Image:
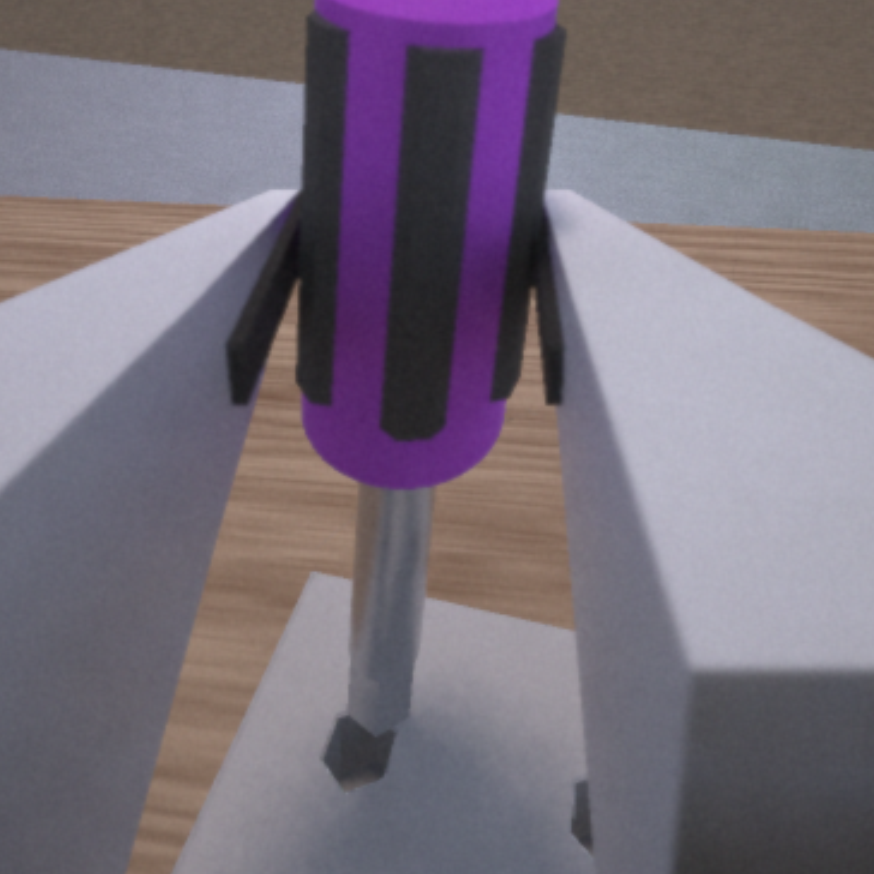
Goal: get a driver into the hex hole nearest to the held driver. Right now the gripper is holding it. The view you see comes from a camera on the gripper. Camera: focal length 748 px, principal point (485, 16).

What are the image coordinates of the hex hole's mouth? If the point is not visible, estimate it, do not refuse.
(359, 745)
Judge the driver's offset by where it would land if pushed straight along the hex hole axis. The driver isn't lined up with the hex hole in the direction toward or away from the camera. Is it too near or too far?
Too far
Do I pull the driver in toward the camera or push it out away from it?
Pull it in toward the camera, 1.1 mm.
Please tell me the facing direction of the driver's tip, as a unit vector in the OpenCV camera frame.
[-0.10, 0.95, 0.28]
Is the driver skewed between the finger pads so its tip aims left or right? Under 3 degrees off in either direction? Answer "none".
left
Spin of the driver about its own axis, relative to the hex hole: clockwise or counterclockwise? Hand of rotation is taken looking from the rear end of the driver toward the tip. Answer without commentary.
counterclockwise
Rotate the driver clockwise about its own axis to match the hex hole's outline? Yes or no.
yes
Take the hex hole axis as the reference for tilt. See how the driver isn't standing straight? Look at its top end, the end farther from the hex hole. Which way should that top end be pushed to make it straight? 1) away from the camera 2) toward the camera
1
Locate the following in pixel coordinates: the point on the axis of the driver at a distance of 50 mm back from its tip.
(406, 374)
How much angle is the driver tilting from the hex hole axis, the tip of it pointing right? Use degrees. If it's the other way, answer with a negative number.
-6
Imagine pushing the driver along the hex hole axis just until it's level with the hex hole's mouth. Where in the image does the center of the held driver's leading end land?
(382, 728)
